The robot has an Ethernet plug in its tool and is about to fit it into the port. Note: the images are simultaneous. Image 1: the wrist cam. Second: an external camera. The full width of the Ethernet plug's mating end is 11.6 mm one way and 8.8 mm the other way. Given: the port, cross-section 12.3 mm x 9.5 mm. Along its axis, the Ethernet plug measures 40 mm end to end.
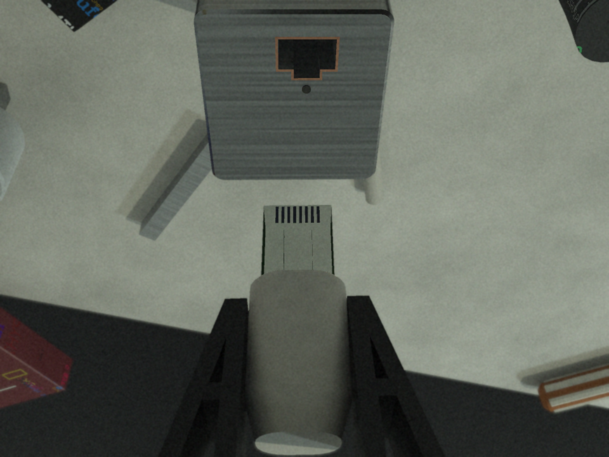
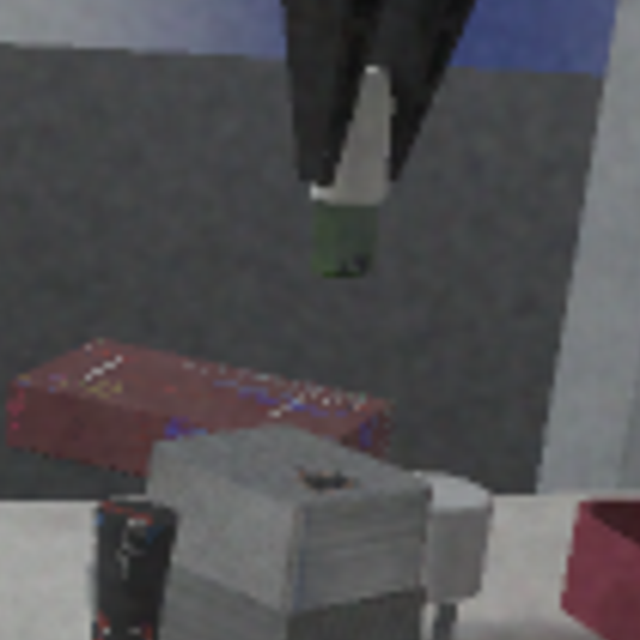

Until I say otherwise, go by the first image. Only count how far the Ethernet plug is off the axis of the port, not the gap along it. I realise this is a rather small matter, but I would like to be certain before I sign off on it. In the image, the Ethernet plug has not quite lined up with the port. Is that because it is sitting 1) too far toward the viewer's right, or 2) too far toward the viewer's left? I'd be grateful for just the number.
2

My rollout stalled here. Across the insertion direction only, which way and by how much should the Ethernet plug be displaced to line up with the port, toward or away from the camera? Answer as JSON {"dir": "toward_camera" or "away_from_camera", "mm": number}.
{"dir": "toward_camera", "mm": 6}

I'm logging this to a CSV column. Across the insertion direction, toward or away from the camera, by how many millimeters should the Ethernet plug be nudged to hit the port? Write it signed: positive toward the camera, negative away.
6

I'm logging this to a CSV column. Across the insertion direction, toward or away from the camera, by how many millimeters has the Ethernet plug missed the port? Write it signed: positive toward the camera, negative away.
-6

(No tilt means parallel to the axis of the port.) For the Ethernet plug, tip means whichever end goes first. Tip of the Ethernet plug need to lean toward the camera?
No

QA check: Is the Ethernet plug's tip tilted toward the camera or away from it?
The tip is tilted 6° toward the camera.
